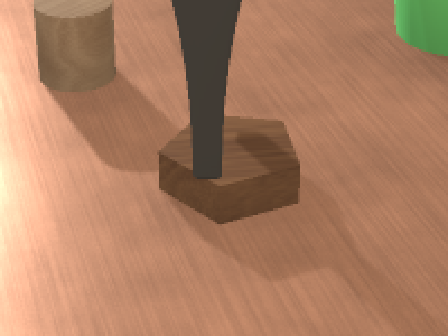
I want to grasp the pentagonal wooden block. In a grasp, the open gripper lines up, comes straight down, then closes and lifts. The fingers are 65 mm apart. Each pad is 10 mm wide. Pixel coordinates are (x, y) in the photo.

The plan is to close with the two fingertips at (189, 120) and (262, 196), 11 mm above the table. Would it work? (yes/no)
yes
